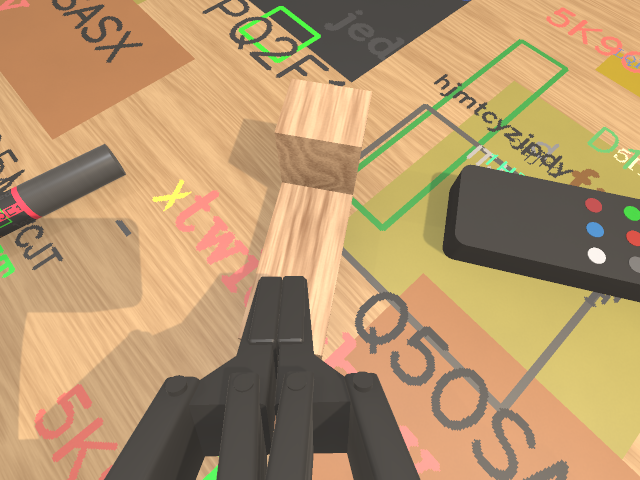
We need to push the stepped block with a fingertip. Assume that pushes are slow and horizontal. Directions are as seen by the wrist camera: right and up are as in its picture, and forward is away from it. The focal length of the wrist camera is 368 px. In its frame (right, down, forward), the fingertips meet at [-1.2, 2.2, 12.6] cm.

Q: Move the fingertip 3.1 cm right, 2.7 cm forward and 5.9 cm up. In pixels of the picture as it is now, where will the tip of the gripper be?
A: [366, 148]

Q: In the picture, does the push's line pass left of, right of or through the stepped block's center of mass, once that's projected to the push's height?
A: Right of it

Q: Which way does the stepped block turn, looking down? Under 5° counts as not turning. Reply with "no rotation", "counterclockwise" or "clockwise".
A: counterclockwise

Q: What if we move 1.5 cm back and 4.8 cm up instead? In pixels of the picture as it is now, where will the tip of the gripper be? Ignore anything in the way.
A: [279, 150]
